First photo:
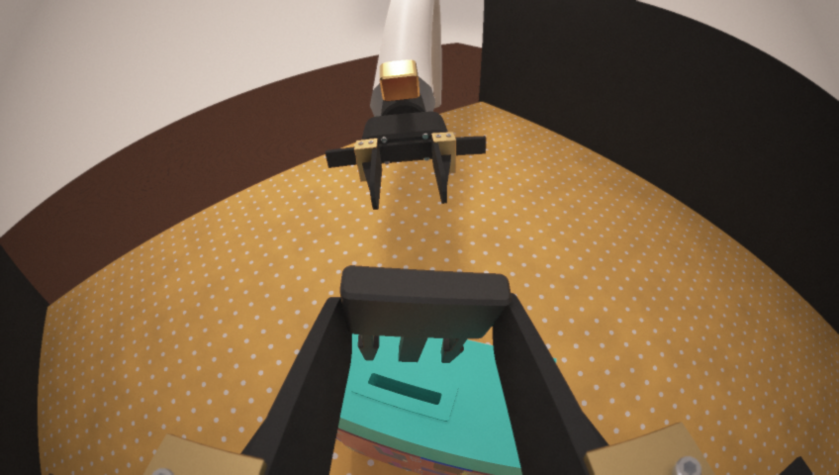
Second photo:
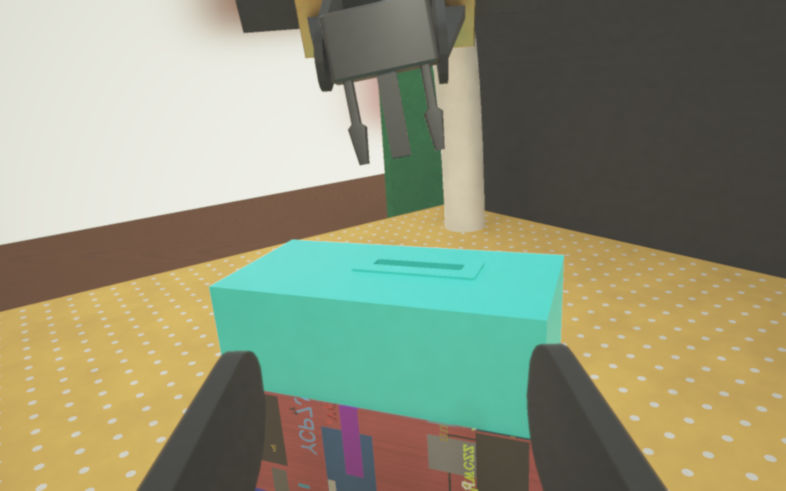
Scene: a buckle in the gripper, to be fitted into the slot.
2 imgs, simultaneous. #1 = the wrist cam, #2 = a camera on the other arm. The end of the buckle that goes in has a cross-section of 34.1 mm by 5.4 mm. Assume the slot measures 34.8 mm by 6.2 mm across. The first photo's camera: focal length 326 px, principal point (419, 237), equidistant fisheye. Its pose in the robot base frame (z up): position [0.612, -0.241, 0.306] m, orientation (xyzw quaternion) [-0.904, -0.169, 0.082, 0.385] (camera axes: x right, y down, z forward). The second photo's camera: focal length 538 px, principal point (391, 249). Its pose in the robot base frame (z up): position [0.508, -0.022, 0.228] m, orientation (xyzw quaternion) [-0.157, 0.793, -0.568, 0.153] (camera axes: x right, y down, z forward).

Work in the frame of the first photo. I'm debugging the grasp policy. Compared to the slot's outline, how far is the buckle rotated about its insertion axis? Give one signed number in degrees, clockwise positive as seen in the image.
-18.8°
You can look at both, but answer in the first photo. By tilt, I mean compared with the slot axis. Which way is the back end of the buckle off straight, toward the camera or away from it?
Toward the camera, by 9.5°.
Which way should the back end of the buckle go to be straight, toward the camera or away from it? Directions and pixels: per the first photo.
Away from the camera, by 9.5°.
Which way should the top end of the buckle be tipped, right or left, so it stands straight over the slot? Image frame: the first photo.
It should be tipped left.
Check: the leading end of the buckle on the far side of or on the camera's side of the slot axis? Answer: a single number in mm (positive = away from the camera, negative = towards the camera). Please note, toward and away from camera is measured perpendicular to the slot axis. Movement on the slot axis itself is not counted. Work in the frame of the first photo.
-1.9
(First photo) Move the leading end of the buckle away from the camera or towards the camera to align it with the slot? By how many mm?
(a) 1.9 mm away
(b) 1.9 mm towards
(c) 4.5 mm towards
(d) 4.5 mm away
a
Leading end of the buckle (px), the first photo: (407, 355)
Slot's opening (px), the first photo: (404, 389)
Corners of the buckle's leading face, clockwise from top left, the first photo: (365, 345), (450, 349), (450, 363), (364, 360)
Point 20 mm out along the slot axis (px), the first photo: (401, 373)
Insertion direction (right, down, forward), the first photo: [0.02, 0.72, 0.69]
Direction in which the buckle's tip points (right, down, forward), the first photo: [-0.12, 0.61, 0.78]
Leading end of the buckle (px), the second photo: (402, 157)
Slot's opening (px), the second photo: (417, 264)
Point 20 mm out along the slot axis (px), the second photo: (415, 212)
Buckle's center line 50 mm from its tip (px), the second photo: (374, 11)
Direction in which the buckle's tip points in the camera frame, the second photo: [0.19, 0.97, 0.15]
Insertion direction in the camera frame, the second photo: [0.07, 0.95, 0.31]
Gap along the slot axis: 40.1 mm
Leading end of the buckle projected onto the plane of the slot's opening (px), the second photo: (408, 263)
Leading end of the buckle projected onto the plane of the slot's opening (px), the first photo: (412, 391)
